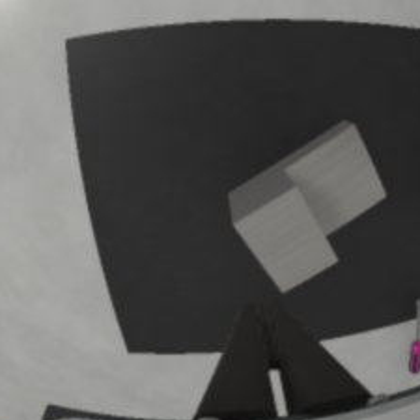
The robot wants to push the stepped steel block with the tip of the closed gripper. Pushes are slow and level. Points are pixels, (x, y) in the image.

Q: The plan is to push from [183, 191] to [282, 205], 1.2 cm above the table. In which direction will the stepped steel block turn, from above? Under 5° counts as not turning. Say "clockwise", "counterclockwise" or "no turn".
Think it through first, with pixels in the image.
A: In the image, it goes mostly right.
The center of mass is at [299, 210].
The push's line passes through the center of mass.
Pushing right, through the center of mass, slides it with almost no turn.
Answer: no turn
